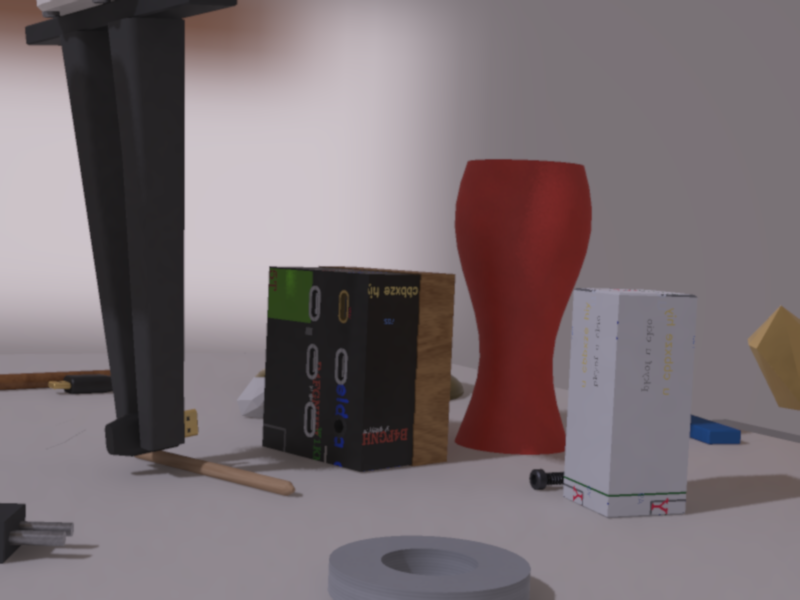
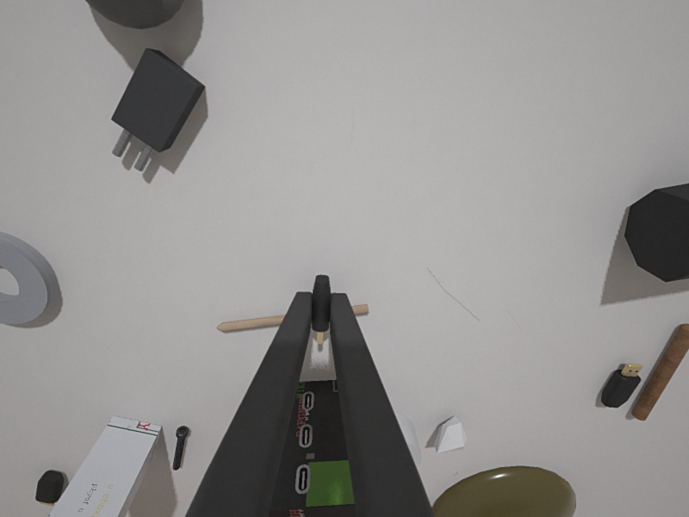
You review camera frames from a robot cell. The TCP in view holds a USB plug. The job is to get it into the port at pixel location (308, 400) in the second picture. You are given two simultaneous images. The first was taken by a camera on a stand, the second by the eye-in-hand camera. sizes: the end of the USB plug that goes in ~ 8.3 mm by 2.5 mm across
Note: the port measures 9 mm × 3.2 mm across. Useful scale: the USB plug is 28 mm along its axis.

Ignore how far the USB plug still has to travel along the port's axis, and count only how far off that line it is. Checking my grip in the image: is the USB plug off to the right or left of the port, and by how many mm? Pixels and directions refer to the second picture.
Right, 8 mm
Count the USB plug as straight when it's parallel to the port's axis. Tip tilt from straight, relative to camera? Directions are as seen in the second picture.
6° toward the camera.
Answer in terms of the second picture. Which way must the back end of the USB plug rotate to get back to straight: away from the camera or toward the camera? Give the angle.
Toward the camera, 6°
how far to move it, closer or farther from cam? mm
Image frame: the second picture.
farther, 2 mm
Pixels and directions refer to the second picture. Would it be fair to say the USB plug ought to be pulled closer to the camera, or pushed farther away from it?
pushed
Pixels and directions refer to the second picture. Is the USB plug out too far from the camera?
No
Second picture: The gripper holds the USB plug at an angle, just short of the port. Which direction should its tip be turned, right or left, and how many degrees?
Right, 6 degrees
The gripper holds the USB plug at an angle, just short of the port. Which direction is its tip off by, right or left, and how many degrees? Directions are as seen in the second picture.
Left, 6 degrees
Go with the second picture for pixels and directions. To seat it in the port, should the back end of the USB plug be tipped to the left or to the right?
left
